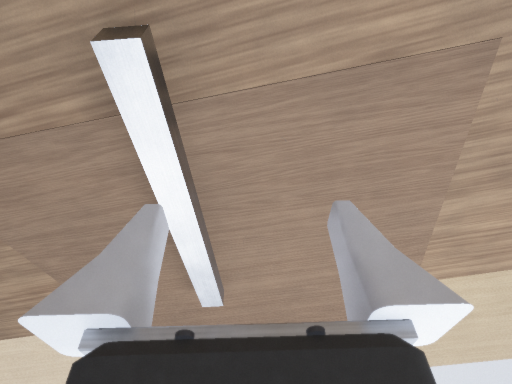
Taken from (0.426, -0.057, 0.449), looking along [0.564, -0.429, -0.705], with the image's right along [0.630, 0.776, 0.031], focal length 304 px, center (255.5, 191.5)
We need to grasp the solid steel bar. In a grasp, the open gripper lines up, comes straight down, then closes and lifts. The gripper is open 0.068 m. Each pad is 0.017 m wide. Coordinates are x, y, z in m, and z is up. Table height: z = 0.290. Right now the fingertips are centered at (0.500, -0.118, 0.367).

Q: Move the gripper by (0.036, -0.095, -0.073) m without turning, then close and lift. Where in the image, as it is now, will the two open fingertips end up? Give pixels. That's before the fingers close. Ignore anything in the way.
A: (139, 219) and (227, 217)

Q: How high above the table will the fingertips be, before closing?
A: 0.004 m

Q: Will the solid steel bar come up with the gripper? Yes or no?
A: Yes

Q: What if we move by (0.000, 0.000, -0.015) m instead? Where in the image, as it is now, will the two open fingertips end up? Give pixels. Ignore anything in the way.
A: (171, 190) and (323, 188)

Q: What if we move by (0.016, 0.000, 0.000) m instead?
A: (194, 233) and (347, 230)
